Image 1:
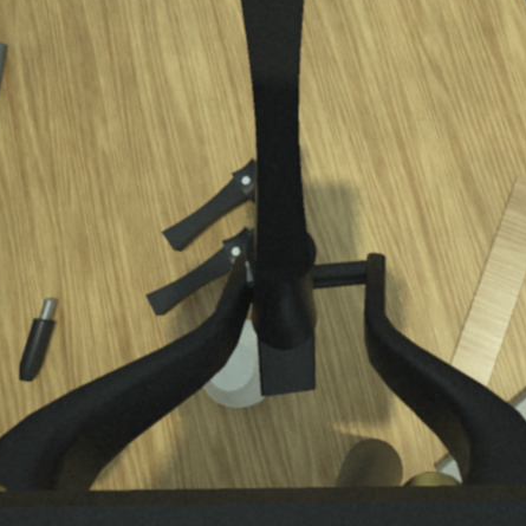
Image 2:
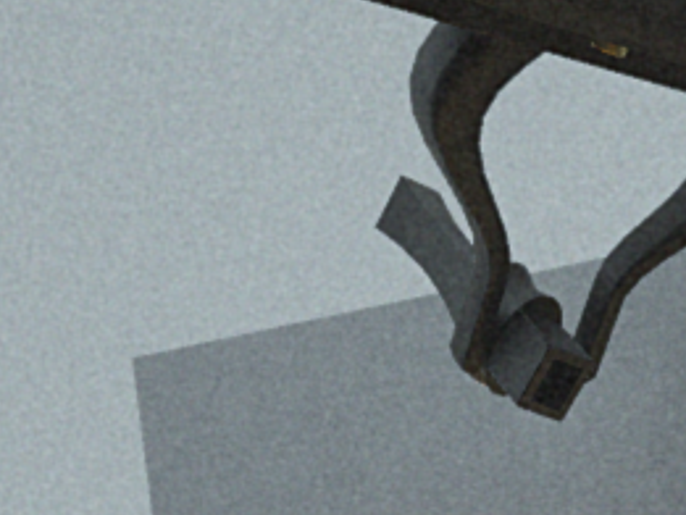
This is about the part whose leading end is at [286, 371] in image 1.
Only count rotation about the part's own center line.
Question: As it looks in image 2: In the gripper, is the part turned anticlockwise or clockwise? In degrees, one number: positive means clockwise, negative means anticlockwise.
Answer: 13
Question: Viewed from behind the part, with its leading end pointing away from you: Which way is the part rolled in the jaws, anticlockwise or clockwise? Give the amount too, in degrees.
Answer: 13° anticlockwise
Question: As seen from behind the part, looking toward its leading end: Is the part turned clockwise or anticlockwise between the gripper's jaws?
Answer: Anticlockwise
